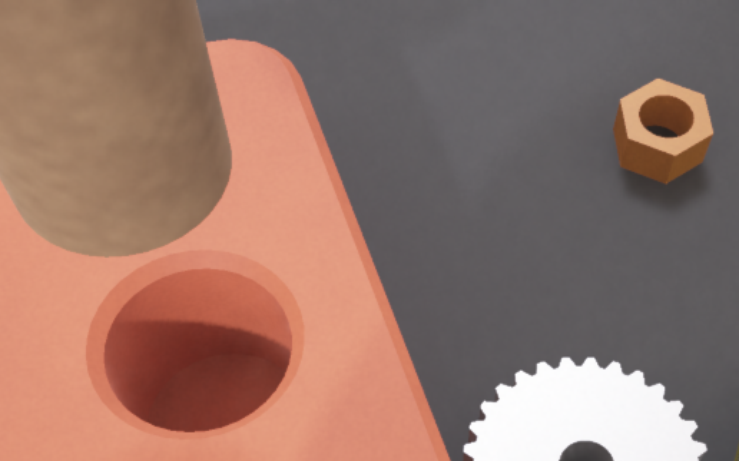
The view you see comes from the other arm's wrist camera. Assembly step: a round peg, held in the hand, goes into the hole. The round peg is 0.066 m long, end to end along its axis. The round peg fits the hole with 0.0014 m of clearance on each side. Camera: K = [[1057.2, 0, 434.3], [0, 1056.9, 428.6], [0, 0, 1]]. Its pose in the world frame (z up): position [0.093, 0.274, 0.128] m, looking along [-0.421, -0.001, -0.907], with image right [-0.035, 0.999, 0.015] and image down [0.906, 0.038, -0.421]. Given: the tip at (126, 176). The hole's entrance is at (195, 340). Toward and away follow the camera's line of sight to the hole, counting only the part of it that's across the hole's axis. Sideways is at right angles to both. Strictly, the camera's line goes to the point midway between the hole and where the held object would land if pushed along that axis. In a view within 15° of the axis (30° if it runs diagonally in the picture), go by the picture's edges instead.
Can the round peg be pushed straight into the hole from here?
Yes. It's lined up and straight, so slide it straight in.
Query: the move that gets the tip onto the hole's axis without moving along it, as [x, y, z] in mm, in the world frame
[0.3, 0.9, 0.0]
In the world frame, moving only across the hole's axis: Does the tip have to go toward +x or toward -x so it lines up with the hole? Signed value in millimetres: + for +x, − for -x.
+0.3
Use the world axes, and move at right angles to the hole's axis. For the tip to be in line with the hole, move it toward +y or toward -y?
+y
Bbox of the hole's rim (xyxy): [100, 261, 290, 425]
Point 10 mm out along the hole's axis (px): (181, 303)
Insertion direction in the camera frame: [-0.01, 0.42, 0.91]
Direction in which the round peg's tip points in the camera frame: [-0.01, 0.42, 0.91]
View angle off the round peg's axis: 41°
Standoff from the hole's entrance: 36.4 mm
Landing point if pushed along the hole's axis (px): (189, 338)
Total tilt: 0°
